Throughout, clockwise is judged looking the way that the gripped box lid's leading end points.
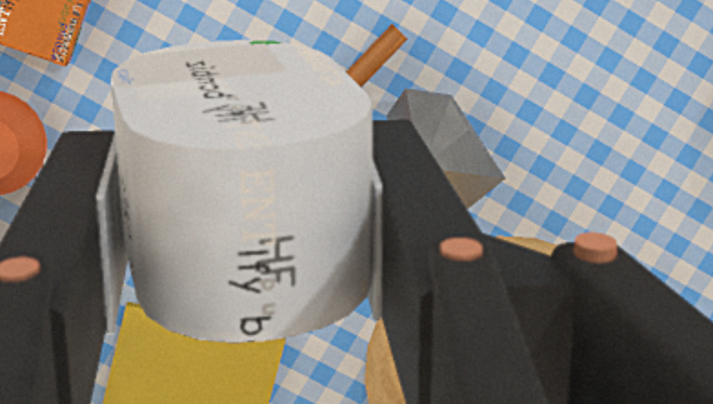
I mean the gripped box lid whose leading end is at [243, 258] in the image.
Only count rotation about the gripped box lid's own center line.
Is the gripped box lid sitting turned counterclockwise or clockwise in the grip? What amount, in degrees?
Counterclockwise, 11°
